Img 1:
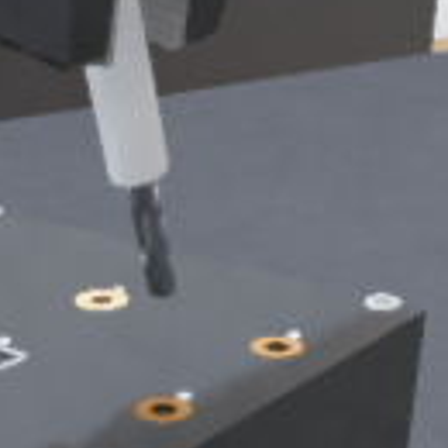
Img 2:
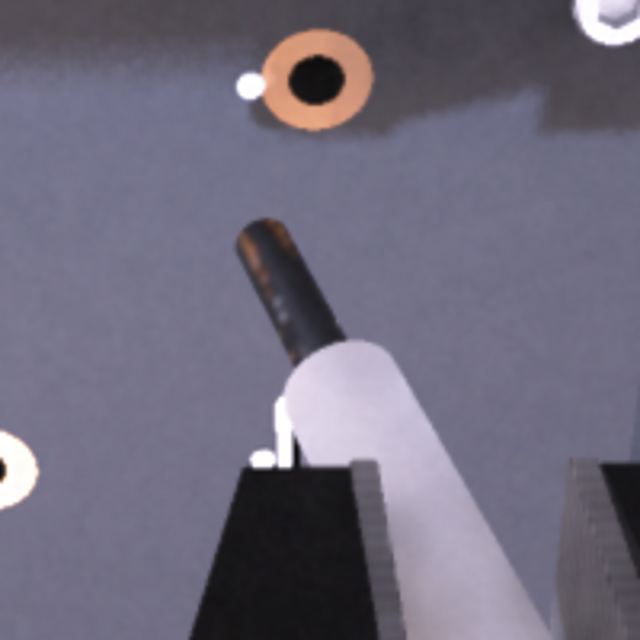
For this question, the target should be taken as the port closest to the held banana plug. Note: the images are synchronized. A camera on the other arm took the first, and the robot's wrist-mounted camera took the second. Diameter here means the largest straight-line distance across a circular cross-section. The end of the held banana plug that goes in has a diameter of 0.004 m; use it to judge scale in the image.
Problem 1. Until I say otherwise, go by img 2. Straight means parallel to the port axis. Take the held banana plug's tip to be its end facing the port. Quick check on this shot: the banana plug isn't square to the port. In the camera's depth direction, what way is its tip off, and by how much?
Toward the camera, 2°
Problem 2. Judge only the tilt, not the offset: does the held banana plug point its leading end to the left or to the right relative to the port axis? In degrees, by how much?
left, 15 degrees
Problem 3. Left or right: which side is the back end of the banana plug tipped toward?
Right
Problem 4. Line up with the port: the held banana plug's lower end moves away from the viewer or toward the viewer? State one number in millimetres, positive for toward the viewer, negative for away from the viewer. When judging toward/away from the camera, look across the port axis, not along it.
3.6
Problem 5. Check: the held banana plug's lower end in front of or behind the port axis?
behind
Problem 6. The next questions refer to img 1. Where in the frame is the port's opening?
[163, 409]
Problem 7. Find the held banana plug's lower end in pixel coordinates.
[163, 293]
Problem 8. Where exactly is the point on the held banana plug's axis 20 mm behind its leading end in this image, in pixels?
[135, 155]
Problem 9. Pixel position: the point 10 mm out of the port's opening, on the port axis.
[163, 343]
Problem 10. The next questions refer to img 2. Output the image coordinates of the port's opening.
[316, 80]
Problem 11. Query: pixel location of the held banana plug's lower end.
[259, 237]
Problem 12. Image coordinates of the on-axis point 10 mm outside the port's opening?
[323, 151]
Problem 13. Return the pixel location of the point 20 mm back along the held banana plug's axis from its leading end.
[350, 408]
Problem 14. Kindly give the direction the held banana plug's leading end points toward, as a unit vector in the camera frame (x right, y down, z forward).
[-0.25, -0.66, 0.71]
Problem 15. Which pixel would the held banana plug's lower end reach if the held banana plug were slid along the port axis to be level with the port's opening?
[253, 127]
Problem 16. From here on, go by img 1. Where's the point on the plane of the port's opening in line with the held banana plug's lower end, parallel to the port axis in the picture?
[163, 392]
